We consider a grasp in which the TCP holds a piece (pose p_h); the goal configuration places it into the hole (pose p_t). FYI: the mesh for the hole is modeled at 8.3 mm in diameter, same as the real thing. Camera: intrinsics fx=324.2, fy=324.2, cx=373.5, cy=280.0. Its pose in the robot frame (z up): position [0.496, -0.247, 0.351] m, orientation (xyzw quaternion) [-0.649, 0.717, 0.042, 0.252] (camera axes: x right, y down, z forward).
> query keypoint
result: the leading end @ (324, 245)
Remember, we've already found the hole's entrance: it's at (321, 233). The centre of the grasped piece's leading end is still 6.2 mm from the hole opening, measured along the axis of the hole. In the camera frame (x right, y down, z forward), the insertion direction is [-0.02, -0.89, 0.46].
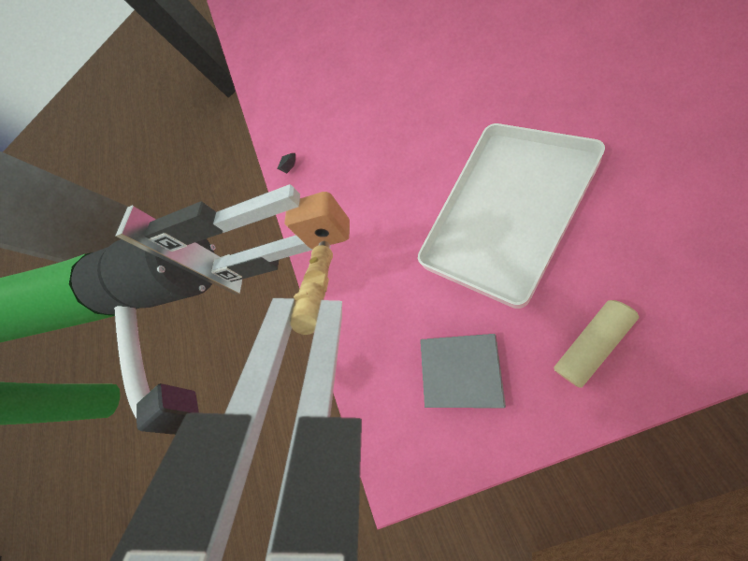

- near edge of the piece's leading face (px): (325, 240)
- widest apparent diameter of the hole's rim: 13 px
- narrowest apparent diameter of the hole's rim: 8 px
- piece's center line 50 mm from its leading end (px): (312, 294)
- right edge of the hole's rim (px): (328, 233)
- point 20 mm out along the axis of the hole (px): (320, 260)
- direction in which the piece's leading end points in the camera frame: [0.00, -0.57, 0.82]
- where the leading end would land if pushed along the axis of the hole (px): (325, 237)

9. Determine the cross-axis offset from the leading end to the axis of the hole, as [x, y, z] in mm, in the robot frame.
[0.9, -1.0, 5.1]

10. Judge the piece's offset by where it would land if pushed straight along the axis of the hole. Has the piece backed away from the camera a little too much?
Yes

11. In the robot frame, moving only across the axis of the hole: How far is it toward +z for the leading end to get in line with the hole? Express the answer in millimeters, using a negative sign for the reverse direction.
5.1

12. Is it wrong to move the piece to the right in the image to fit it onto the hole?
Yes

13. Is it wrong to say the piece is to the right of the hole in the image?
No

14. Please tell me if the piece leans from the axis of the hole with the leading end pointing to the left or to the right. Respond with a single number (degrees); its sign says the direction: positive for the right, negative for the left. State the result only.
5.6

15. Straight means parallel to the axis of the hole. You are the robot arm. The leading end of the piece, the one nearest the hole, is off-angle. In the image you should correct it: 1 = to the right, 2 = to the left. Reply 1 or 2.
2

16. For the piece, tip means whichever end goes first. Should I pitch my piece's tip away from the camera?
No.

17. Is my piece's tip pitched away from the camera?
Yes.

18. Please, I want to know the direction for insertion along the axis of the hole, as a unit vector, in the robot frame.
[0.99, 0.06, -0.16]
